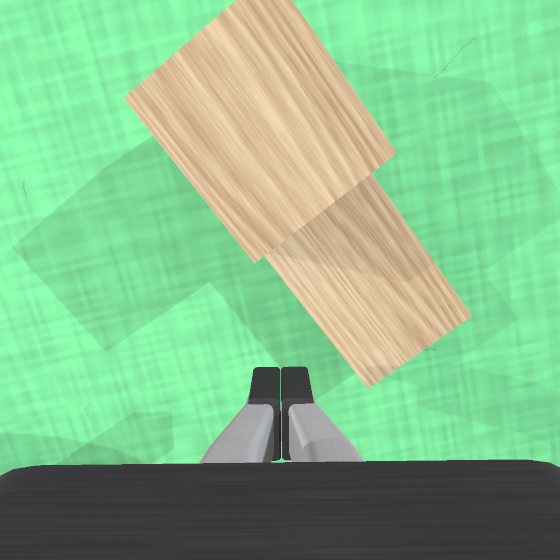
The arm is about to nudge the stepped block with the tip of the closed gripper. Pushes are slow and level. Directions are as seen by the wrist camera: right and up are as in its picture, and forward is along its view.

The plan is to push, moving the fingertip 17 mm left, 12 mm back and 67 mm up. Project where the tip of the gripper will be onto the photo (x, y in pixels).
[223, 177]

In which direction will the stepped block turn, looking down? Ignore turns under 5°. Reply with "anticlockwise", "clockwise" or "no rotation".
clockwise

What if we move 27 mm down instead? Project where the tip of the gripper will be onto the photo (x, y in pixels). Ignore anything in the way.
[280, 475]

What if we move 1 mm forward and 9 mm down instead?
[280, 419]

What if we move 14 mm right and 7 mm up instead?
[324, 371]
